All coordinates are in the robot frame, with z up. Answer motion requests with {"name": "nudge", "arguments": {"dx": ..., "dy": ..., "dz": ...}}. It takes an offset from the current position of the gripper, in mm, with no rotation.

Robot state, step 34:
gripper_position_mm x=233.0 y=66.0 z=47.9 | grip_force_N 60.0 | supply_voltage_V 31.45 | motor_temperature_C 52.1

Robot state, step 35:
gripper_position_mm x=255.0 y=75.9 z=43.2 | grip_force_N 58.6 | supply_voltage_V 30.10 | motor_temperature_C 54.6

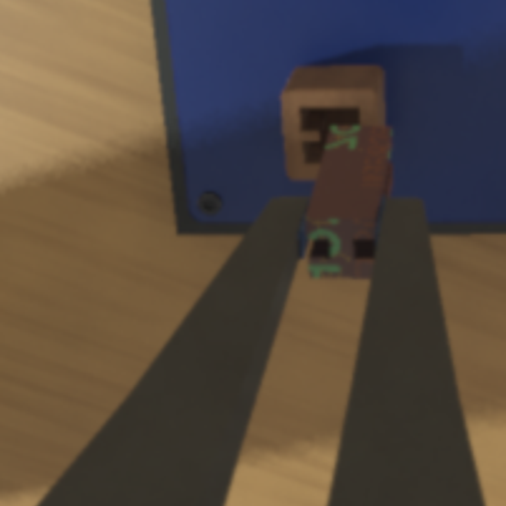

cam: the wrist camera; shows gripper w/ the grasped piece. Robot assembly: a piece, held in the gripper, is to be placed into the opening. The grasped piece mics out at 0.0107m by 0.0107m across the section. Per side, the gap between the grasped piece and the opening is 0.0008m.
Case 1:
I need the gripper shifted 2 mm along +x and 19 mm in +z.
{"name": "nudge", "arguments": {"dx": 2.0, "dy": 0.0, "dz": 19.0}}
